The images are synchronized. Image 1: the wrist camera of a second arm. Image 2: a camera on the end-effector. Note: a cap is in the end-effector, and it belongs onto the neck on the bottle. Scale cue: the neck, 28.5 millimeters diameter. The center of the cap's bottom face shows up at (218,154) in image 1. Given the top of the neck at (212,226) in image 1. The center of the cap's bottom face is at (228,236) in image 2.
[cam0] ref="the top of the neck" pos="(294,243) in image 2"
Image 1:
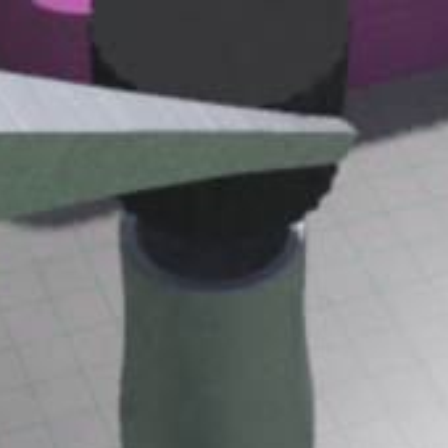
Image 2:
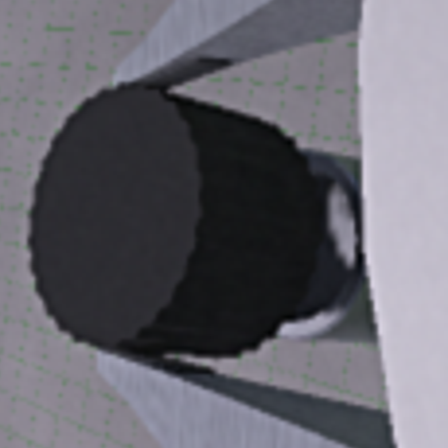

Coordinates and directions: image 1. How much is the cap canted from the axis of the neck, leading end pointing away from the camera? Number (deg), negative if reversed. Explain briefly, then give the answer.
If it were straight, the cap would be seen about 51° from end-on
It's seen about 48° from end-on
Its tail end leans 51 - 48 = 3° closer to the camera, so its leading end points farther from the camera
Answer: 3
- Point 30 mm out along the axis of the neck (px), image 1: (208,49)
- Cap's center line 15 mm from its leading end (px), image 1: (219,66)
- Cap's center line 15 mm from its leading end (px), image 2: (150,221)
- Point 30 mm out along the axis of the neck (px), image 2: (142,226)
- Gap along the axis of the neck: 12.5 mm
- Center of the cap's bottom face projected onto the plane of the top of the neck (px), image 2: (288,243)
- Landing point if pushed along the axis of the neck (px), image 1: (219,223)
